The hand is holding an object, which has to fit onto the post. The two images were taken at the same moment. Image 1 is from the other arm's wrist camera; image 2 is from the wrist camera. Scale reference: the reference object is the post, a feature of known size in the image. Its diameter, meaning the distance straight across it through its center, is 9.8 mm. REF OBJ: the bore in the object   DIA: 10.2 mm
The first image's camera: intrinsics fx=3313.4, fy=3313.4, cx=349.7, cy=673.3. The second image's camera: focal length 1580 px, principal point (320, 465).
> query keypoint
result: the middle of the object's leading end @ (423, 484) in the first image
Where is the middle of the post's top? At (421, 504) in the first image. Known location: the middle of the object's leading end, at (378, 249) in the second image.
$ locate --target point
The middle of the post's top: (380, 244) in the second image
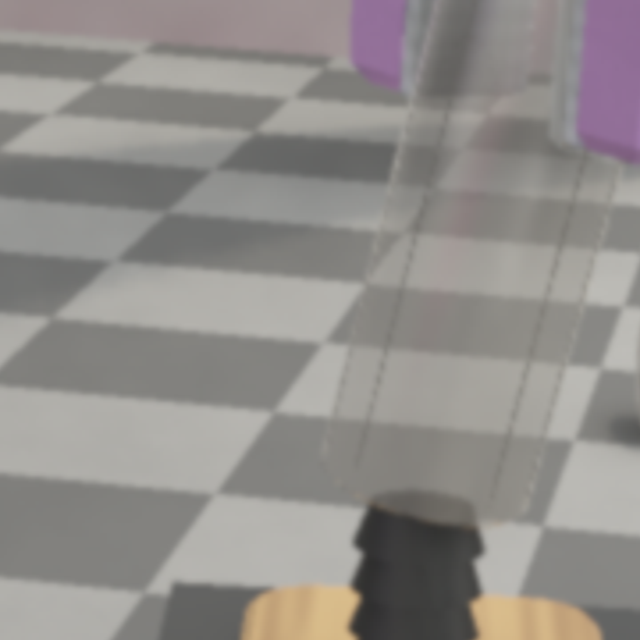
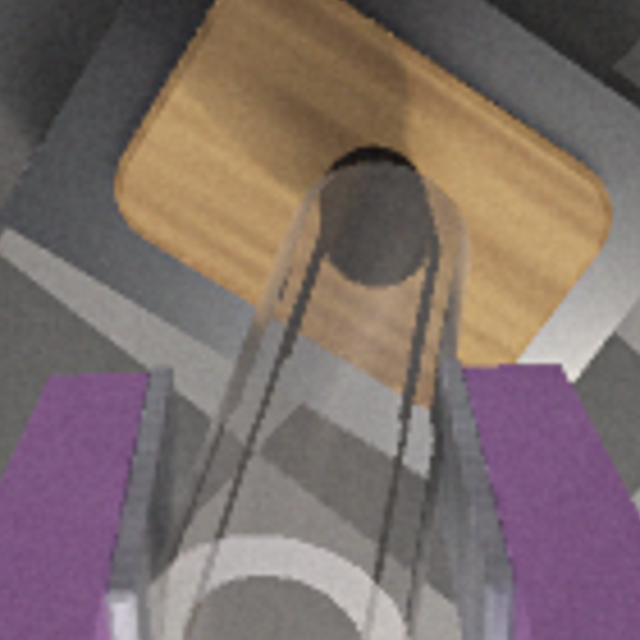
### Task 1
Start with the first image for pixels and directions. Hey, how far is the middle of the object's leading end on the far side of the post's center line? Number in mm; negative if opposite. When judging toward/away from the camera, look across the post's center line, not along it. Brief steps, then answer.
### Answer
The first image: leading end at (423, 484), post at (421, 504)
The second image: leading end at (378, 249), post at (380, 244)
Let g be the gap along the axis, d the offset away from the first image's camera, and s the offset to the right in the first image
s ≈ 0.0 mm
In the first image it looks 1.5 mm out along the axis: 0.96 g + 0.28 d = 1.5
In the second image it looks -0.2 mm across the axis (right is positive): 0.72 d - 0.7 s = -0.2
Solving: g = 1.6 mm, d = -0.3 mm
Answer: -0.3

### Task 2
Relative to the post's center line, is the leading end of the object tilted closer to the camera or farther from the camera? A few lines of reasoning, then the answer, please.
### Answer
If it were straight, the object would be seen about 74° from end-on
It's seen about 70° from end-on
Its rear end leans 74 - 70 = 4° closer to the camera, so its leading end points farther from the camera
Answer: Farther

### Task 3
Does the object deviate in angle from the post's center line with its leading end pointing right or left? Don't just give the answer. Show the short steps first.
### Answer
Leading end at (423, 484)
30 mm back along its center line: (529, 84)
If it were straight, that would be at (450, 66)
The difference has a component of 80.1 px right
At about 14.59 px/mm, that's 80.1 / 14.59 = 5.5 mm
Its rear end leans asin(5.5 / 30) = 11° that way, so its leading end points left
Answer: Left

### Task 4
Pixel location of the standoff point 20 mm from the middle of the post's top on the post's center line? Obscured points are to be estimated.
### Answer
(439, 231)

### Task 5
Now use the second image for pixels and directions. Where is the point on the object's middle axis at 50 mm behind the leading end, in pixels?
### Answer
(280, 625)

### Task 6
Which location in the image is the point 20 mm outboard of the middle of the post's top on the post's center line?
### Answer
(394, 331)

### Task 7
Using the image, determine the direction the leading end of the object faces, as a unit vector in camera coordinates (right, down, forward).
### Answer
[0.14, -0.53, 0.84]

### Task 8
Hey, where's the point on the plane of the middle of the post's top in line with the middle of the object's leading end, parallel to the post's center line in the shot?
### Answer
(377, 243)

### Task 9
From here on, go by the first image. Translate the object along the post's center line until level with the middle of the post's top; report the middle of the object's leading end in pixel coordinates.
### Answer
(422, 505)
